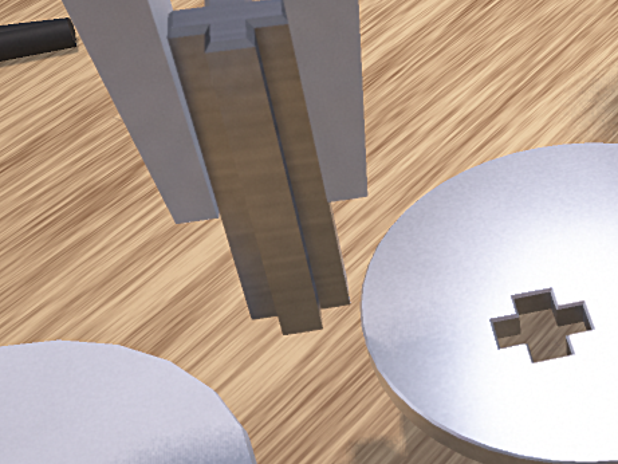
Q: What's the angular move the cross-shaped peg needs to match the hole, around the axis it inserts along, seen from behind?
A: 1.9 degrees counterclockwise
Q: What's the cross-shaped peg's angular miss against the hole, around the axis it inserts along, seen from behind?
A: 1.9 degrees clockwise
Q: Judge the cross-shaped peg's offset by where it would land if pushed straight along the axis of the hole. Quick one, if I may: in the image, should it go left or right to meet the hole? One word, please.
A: right
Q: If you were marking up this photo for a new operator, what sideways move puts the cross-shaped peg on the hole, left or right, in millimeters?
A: Right, 35.8 mm
